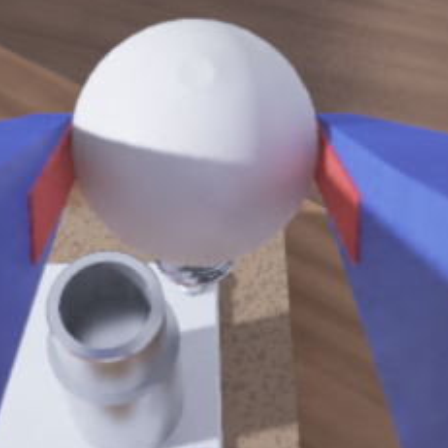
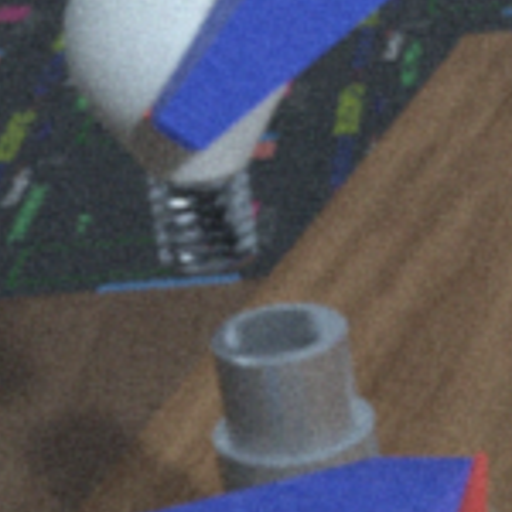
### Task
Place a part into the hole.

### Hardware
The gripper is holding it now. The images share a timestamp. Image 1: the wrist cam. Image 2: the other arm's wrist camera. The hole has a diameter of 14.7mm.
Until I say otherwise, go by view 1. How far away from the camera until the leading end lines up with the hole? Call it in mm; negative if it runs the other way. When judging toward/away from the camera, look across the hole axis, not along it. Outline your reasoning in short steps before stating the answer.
View 1: leading end at [194, 248], hole at [105, 303]
View 2: leading end at [209, 257], hole at [278, 331]
Let g be the gap along the axis, d the offset away from view 1's camera, and s the offset to the right in view 1
s ≈ 15.0 mm
In view 1 it looks 4.7 mm out along the axis: 0.4 g + 0.91 d - 0.12 s = 4.7
In view 2 it looks 11.8 mm out along the axis: 0.91 g - 0.11 d + 0.4 s = 11.8
Solving: g = 6.9 mm, d = 4.1 mm
Answer: -4.1
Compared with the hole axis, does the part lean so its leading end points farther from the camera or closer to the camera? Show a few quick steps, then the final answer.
If it were straight, the part would be seen about 26° from end-on
It's seen about 24° from end-on
Its top leans 26 - 24 = 2° closer to the camera, so its leading end points farther from the camera
Answer: Farther
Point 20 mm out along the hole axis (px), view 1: [91, 246]
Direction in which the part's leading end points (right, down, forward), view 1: [0.00, 0.54, 0.84]
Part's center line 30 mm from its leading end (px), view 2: [182, 52]
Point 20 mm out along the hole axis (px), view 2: [257, 197]
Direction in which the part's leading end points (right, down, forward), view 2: [0.04, 0.89, 0.46]
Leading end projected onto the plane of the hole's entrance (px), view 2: [216, 301]
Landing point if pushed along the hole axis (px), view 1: [195, 267]
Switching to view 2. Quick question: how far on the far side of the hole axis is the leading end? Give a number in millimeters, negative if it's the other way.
+13.4
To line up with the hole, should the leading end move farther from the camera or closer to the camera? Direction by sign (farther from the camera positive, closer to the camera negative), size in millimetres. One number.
-13.4
